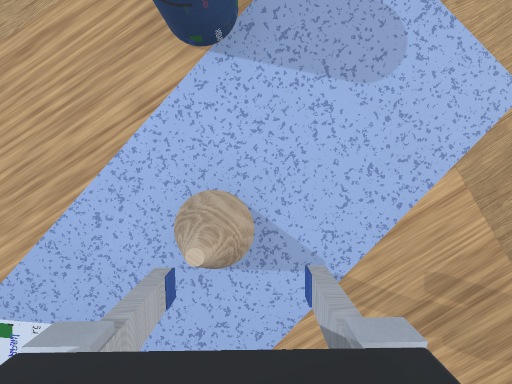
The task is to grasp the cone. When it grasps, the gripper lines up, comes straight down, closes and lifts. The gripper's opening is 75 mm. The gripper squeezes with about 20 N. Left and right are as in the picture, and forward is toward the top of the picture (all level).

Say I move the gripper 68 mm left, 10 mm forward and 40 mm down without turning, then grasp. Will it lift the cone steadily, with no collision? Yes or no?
No

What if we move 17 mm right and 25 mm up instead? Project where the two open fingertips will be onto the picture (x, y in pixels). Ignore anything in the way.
(195, 303) and (348, 301)

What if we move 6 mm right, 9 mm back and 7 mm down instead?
(188, 292) and (311, 291)

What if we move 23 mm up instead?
(162, 301) and (312, 298)

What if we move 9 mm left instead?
(160, 282) and (289, 280)

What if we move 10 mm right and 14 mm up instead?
(186, 293) and (327, 291)

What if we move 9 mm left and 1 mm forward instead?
(160, 280) and (289, 278)

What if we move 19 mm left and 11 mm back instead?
(143, 300) and (272, 298)

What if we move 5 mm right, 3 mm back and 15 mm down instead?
(190, 277) and (307, 276)
